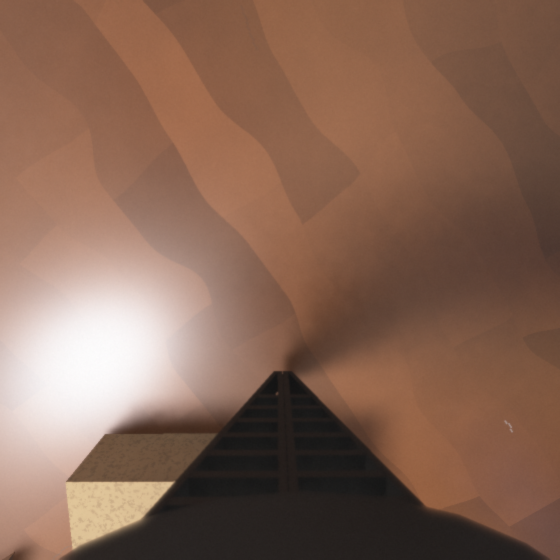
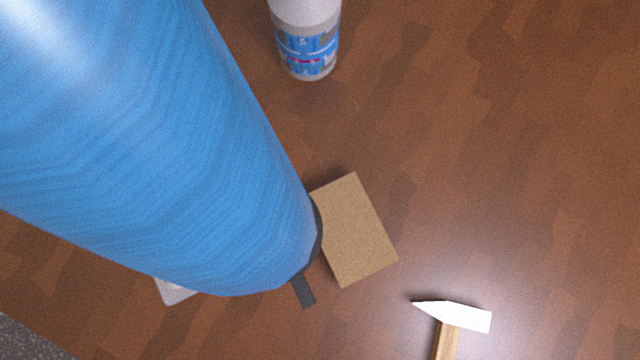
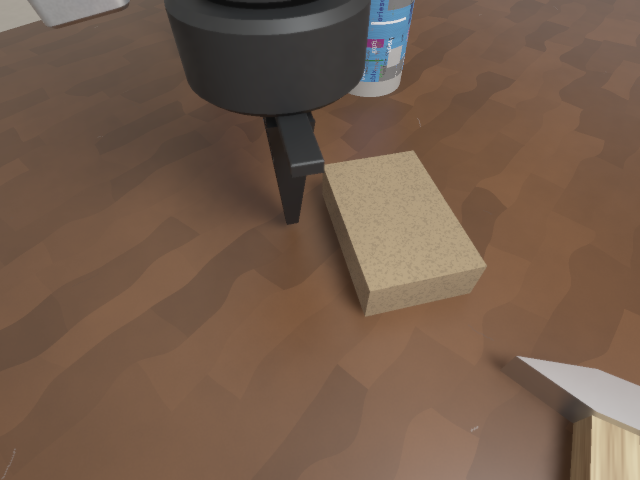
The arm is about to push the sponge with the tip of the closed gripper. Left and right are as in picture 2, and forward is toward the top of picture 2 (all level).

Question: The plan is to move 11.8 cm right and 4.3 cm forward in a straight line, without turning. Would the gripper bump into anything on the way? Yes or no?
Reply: Yes
